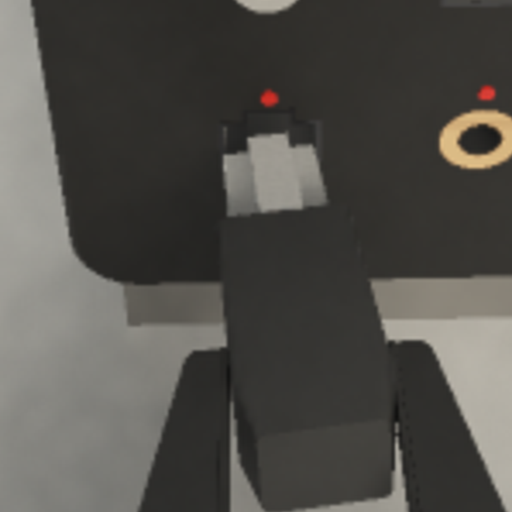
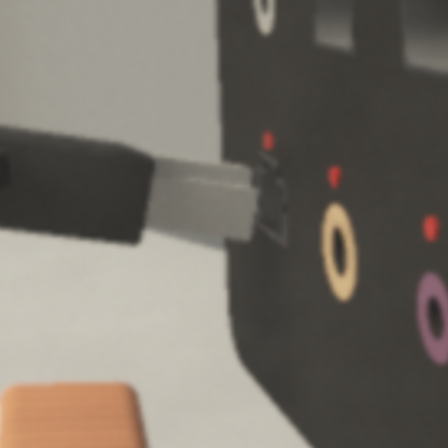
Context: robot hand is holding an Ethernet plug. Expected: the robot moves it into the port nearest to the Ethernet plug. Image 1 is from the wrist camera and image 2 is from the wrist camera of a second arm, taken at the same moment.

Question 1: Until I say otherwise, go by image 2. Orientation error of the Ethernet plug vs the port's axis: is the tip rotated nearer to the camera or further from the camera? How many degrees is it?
8° further
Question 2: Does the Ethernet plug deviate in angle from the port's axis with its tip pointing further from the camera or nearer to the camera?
Further
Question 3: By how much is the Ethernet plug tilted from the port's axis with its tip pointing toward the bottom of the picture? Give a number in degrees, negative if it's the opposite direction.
12
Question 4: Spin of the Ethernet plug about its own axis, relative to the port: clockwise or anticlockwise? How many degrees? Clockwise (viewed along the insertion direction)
2° anticlockwise
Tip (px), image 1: (269, 170)
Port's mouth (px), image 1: (269, 144)
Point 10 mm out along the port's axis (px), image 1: (272, 206)
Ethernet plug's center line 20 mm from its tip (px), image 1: (290, 280)
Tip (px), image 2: (240, 208)
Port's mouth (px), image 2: (271, 205)
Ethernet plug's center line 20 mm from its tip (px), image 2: (96, 188)
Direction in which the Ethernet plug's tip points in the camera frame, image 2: [0.95, 0.15, 0.27]
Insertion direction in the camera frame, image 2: [0.99, -0.07, 0.15]
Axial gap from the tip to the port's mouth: 4 mm
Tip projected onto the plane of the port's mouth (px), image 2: (271, 205)
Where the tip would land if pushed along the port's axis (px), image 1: (268, 145)
